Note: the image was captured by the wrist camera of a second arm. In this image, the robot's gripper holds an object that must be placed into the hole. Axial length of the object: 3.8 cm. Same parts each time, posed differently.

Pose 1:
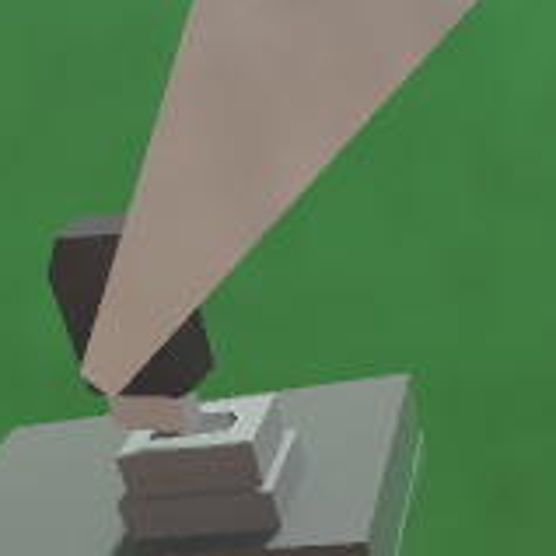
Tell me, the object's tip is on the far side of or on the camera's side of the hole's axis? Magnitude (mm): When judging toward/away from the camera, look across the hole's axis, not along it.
Camera's side, 6.0 mm
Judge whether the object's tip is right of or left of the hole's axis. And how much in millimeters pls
Left, 5.4 mm
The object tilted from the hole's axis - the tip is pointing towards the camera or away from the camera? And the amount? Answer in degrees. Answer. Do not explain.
Away, 6°
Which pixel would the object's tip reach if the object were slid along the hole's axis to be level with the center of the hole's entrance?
(171, 445)

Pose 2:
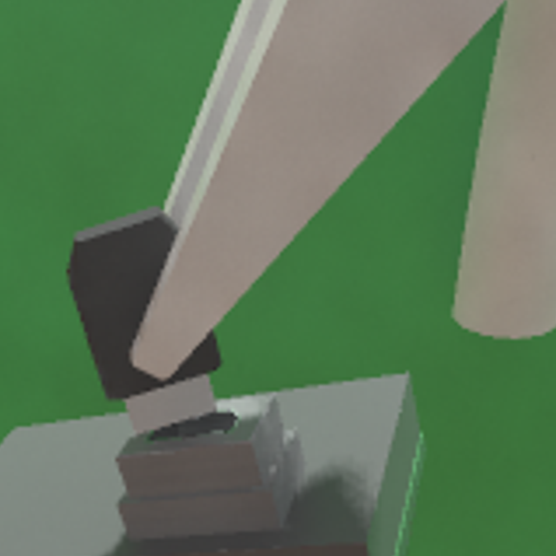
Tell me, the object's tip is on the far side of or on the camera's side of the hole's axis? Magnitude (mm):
Far side, 1.7 mm
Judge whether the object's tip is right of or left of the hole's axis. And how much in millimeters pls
Left, 3.4 mm
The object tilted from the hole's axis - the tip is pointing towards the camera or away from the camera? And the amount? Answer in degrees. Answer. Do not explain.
Away, 1°
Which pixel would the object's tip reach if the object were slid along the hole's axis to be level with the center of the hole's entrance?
(177, 426)

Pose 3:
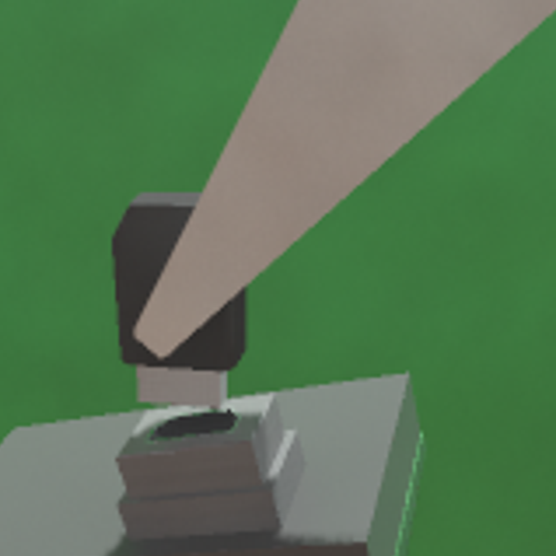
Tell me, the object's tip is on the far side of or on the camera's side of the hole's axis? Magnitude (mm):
Far side, 4.7 mm
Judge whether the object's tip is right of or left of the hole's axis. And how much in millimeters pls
Left, 0.3 mm
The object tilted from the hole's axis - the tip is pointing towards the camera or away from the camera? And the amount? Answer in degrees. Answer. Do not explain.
Away, 5°
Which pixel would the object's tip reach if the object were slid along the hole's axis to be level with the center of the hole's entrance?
(190, 415)

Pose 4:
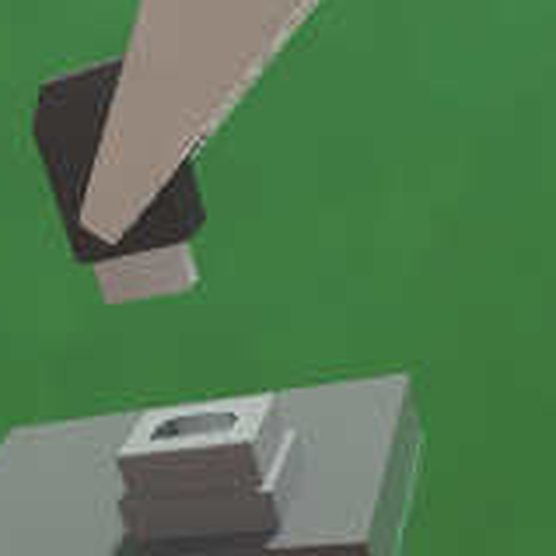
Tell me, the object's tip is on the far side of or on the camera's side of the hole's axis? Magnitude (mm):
0.0 mm
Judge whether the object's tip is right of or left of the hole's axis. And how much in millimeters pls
0.0 mm
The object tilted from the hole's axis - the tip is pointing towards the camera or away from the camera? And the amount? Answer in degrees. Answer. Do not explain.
0°
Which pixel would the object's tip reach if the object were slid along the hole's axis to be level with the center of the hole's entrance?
(195, 424)

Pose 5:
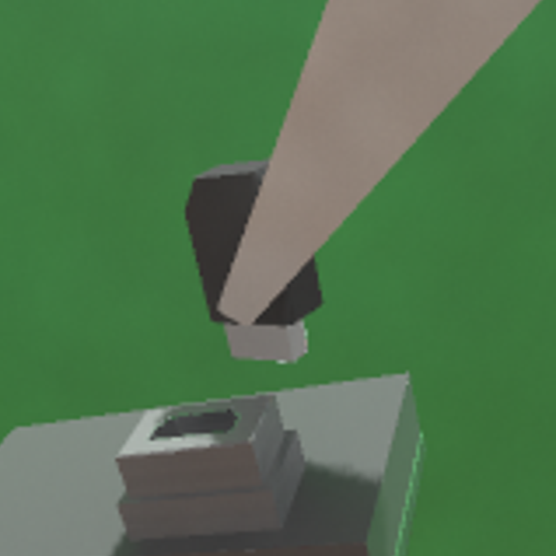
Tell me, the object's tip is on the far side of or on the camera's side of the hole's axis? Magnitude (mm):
Far side, 23.1 mm
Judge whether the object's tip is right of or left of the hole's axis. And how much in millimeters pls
Right, 18.9 mm
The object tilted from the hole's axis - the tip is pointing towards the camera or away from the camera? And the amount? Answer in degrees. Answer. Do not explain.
0°
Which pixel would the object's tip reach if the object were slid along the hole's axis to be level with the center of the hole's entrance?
(275, 355)

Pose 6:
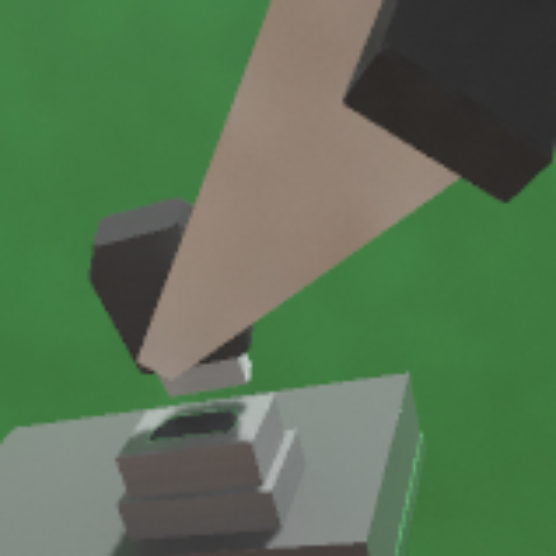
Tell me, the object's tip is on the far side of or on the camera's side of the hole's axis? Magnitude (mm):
Far side, 8.3 mm
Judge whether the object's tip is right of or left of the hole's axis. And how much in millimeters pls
Right, 5.7 mm
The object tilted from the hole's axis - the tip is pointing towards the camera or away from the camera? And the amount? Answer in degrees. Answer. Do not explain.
Away, 19°
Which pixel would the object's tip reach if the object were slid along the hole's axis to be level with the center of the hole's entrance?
(218, 400)

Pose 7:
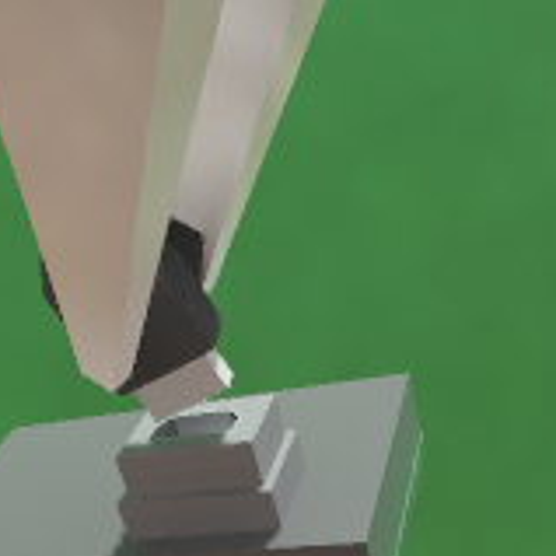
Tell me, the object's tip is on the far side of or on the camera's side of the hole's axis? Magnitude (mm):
Camera's side, 1.0 mm
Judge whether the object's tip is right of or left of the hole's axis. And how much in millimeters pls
Right, 1.8 mm
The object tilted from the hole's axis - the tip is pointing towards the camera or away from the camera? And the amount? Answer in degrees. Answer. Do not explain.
Towards, 1°
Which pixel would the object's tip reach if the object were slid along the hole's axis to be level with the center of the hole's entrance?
(204, 423)

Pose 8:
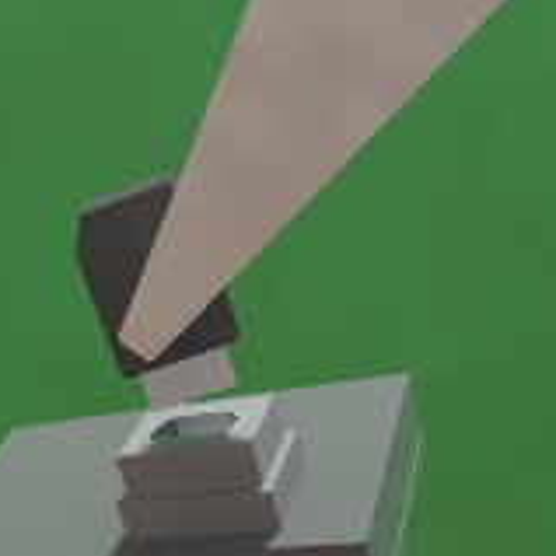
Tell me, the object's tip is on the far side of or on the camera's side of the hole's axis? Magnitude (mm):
Camera's side, 2.5 mm
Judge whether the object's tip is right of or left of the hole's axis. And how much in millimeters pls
Right, 1.5 mm
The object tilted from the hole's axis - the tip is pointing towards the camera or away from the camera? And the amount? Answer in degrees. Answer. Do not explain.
Away, 1°
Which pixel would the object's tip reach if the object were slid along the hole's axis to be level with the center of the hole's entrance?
(204, 427)
